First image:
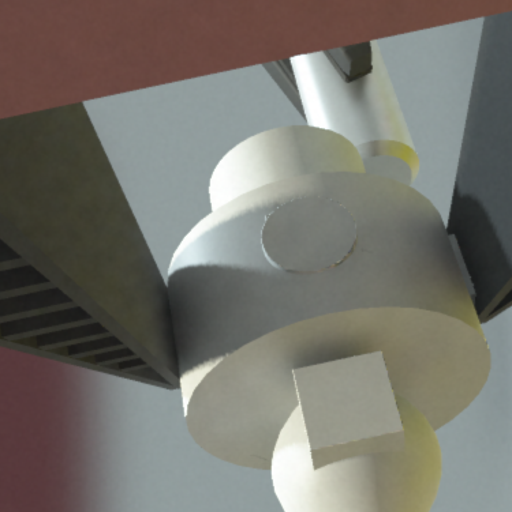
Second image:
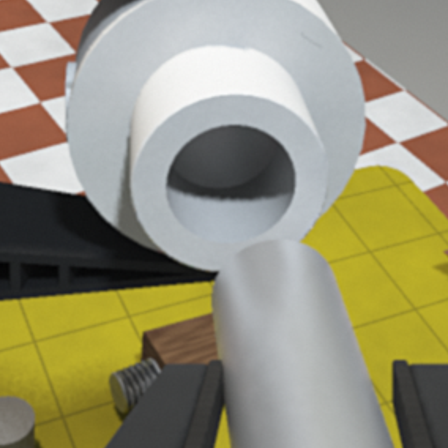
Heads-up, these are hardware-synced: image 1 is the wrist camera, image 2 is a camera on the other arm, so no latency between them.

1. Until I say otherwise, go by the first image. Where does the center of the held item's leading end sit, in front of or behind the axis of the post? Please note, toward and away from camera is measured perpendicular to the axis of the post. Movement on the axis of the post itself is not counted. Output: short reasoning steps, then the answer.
The first image: leading end at (286, 181), post at (374, 182)
The second image: leading end at (231, 184), post at (272, 288)
Let g be the gap along the axis, d the offset away from the first image's camera, and s the offset to the right in the first image
s ≈ -15.7 mm
In the first image it looks -5.2 mm out along the axis: 0.76 g + 0.65 d + 0.04 s = -5.2
In the second image it looks -2.2 mm across the axis (right is positive): 0.94 d - 0.35 s = -2.2
Solving: g = 1.0 mm, d = -8.2 mm
Final answer: In front

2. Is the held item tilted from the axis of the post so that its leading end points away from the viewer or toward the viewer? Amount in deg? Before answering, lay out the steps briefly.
Leading end at (286, 181)
50 mm back along its center line: (344, 418)
If it were straight, that would be at (344, 418)
The difference has a component of 0.0 px away from the viewer
At about 3.02 px/mm, that's 0.0 / 3.02 = 0.0 mm
Its back end leans asin(0.0 / 50) = 0° that way
Final answer: 0°
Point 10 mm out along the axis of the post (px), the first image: (387, 222)
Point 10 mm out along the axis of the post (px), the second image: (264, 253)
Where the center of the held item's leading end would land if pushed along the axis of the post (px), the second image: (232, 187)
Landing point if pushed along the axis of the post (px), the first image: (285, 177)
